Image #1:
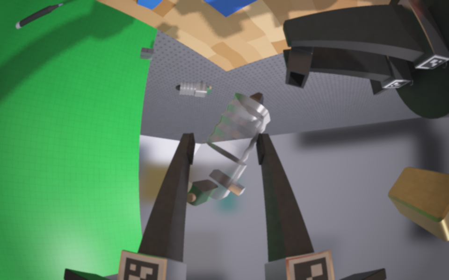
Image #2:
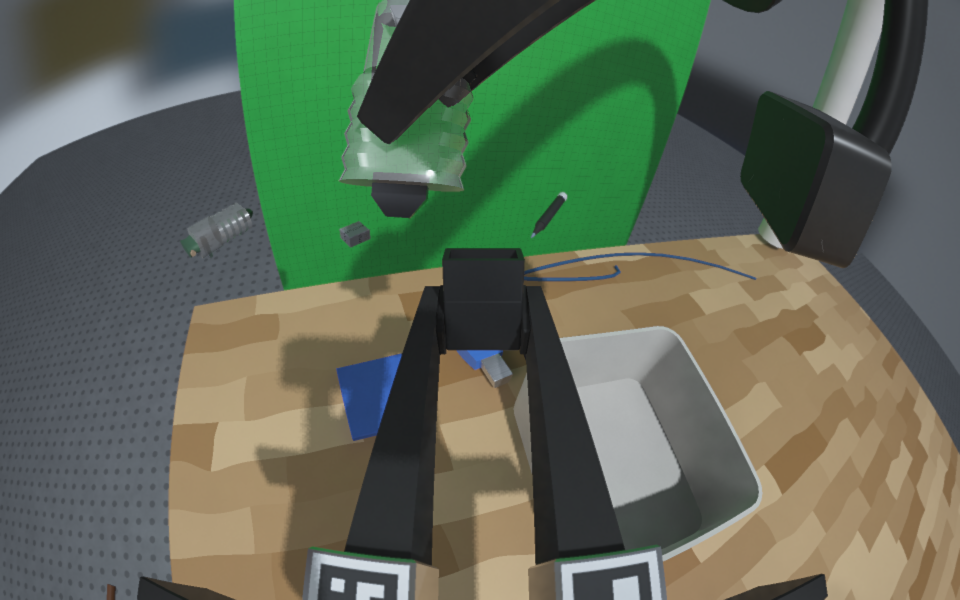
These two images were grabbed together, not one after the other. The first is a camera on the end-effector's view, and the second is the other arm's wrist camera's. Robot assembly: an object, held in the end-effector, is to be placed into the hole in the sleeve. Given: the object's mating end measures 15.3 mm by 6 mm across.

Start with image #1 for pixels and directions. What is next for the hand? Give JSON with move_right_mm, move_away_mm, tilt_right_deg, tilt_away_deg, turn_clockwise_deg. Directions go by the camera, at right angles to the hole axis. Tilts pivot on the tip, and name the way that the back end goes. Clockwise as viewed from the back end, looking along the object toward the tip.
{"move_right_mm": 15.3, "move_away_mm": -25.1, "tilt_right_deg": 15, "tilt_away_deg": 4, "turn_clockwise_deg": 3}

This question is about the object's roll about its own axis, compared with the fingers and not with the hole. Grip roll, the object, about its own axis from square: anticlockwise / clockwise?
anticlockwise
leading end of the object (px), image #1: (261, 95)
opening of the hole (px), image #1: (295, 79)
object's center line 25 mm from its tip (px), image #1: (239, 131)
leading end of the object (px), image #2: (398, 217)
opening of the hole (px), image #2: (483, 253)
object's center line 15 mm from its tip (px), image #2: (403, 164)
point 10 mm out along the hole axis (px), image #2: (483, 212)
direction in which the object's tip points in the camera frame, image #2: [-0.10, 0.98, 0.19]
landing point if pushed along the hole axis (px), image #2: (399, 235)
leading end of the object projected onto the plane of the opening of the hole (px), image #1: (263, 86)

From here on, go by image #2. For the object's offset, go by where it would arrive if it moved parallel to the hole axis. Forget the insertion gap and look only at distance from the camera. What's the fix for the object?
Move it toward the camera.

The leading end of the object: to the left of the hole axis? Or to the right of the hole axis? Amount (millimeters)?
left, 21 mm
